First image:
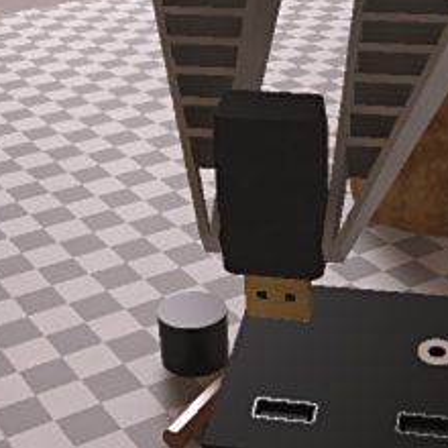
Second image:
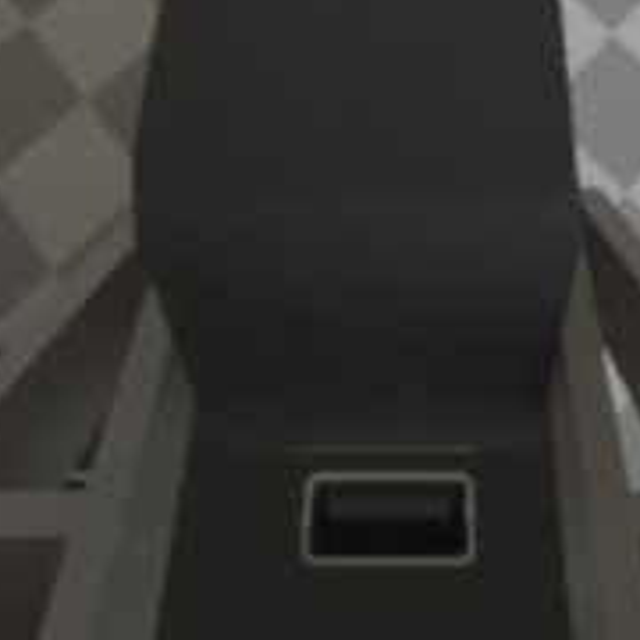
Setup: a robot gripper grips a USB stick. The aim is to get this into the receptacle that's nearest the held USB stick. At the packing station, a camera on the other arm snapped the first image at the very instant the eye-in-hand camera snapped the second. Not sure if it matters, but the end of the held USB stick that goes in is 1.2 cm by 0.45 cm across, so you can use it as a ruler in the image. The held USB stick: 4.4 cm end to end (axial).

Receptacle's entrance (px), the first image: [284, 410]
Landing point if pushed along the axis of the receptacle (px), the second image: [388, 514]
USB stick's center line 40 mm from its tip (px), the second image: [360, 117]
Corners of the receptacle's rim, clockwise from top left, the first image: [257, 398], [316, 404], [312, 421], [253, 415]
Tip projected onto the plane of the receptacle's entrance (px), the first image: [284, 410]

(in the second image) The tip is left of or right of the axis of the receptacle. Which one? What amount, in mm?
0.0 mm
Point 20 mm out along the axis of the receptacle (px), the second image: [383, 444]

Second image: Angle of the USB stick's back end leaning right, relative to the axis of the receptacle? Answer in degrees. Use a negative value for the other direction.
0
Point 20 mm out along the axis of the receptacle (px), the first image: [281, 338]
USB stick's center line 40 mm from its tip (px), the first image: [270, 125]
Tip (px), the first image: [279, 312]
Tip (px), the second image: [381, 409]
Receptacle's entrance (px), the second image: [388, 517]
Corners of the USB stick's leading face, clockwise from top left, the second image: [290, 368], [475, 368], [477, 452], [284, 452]
